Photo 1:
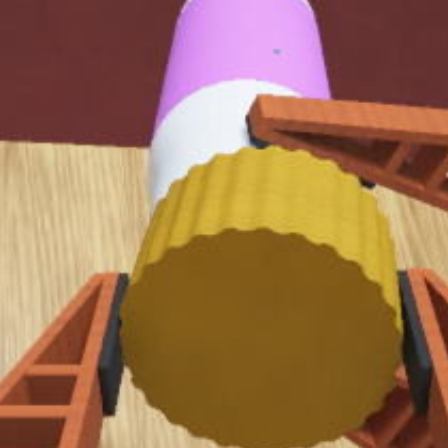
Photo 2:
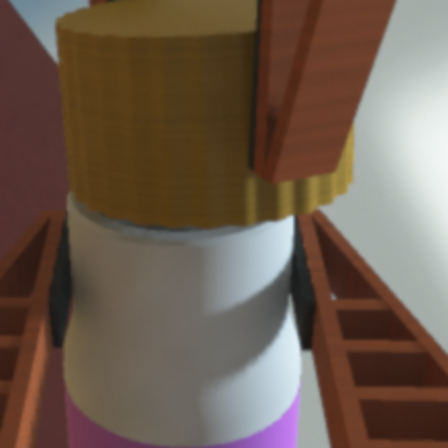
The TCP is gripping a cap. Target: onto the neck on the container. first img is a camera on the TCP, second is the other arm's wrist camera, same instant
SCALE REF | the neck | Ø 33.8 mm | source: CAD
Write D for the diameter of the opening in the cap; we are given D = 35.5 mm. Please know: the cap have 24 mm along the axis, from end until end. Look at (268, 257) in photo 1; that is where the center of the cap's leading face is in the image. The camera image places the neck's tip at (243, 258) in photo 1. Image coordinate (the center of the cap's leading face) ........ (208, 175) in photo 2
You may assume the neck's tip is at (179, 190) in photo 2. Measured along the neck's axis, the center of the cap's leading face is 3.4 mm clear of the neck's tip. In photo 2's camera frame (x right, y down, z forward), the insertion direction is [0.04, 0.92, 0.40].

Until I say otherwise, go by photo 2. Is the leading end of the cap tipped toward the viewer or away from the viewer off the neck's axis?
toward

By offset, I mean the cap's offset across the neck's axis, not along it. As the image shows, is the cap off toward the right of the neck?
Yes

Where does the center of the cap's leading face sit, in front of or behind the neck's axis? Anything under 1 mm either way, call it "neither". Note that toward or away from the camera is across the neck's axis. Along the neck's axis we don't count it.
in front

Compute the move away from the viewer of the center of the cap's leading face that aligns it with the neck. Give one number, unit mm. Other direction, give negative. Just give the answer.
2
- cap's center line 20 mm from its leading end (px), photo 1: (259, 332)
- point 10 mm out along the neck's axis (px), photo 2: (178, 127)
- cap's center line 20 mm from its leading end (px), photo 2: (203, 38)
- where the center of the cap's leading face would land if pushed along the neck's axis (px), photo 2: (208, 197)
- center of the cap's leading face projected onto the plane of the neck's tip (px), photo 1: (267, 245)
